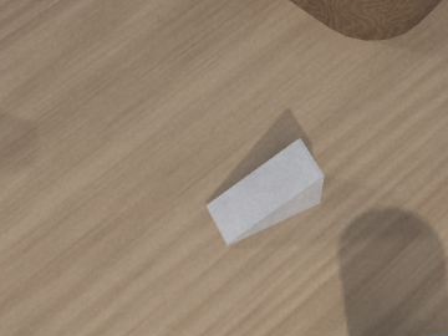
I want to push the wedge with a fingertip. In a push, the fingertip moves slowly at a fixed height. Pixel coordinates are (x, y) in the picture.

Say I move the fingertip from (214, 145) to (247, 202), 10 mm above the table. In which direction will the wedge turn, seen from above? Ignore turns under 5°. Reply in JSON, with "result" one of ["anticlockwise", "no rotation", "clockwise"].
{"result": "anticlockwise"}
